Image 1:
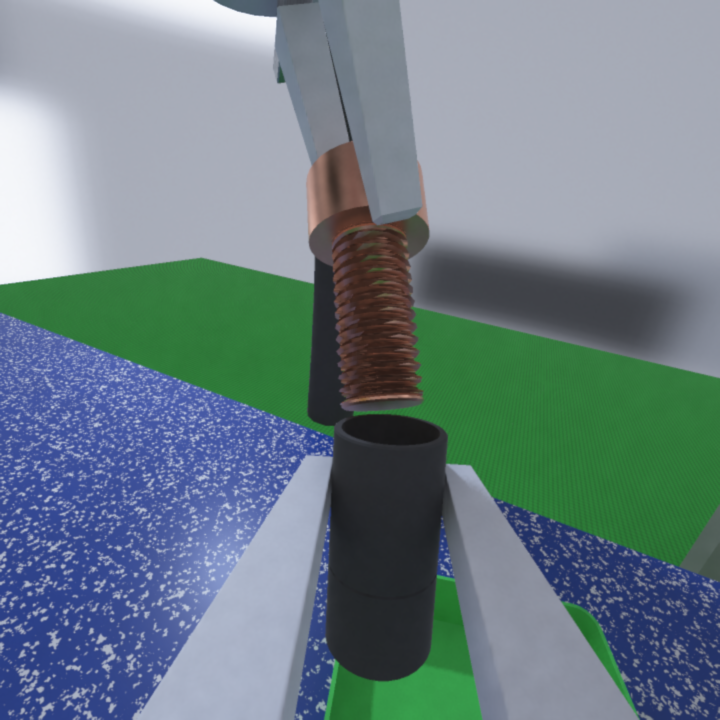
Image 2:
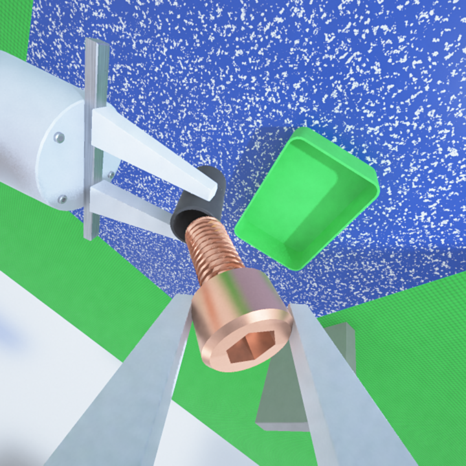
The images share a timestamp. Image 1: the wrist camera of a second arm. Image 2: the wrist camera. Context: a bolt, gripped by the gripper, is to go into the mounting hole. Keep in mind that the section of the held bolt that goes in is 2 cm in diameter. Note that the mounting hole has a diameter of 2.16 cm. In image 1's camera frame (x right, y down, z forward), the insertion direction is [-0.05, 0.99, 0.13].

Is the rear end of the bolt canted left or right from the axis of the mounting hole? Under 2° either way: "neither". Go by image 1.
Left
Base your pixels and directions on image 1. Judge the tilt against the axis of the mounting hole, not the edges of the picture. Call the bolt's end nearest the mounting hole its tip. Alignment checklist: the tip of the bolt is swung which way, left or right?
right
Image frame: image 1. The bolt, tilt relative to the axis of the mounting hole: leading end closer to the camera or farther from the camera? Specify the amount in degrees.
Closer, 20.4°
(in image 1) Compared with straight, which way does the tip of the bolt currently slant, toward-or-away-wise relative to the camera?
Toward the camera
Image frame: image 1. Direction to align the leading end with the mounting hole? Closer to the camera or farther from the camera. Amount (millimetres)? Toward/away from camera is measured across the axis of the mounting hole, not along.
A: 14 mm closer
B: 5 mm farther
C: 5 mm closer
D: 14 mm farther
C
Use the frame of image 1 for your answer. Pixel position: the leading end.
(382, 406)
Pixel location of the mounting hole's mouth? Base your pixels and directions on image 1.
(390, 428)
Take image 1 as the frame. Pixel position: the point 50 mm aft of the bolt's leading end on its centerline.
(366, 216)
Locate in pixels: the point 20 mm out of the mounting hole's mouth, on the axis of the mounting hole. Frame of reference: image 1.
(396, 337)
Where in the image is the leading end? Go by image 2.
(204, 232)
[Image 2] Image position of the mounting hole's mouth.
(194, 227)
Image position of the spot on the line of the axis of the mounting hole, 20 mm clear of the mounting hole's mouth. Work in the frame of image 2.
(186, 254)
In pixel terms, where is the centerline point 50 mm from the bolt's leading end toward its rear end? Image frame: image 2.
(239, 316)
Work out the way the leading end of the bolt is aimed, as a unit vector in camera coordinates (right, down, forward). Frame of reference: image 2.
[-0.32, -0.58, 0.75]
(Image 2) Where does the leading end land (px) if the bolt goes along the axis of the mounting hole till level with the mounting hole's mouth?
(205, 228)
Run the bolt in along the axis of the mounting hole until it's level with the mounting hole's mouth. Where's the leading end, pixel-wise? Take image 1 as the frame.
(381, 421)
